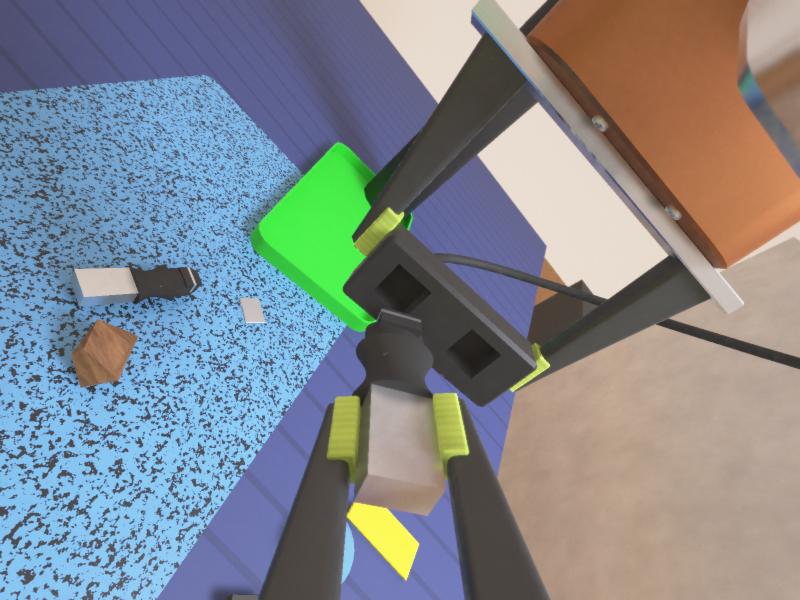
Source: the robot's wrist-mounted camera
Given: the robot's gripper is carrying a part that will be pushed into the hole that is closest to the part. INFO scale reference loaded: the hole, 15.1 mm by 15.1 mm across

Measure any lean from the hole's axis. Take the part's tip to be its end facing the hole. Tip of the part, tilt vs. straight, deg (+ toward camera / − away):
4°
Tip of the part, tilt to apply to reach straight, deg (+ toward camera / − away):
-4°
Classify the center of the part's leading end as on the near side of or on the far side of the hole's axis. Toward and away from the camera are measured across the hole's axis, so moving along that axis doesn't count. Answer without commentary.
Far side
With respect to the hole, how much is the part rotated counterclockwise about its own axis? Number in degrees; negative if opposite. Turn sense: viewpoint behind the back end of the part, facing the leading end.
21
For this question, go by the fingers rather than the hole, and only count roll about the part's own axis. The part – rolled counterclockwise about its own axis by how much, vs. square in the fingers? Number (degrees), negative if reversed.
-21
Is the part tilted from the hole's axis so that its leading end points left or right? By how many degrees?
11 deg left
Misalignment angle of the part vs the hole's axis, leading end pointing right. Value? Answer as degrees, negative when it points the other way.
-11
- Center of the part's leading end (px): [394, 320]
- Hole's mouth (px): [401, 292]
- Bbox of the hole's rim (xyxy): [370, 263, 431, 320]
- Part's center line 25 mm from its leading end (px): [395, 367]
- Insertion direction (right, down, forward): [0.14, -0.44, 0.89]
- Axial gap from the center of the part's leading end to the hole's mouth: 1.8 mm
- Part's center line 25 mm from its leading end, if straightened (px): [381, 359]
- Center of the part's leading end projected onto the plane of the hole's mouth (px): [394, 318]
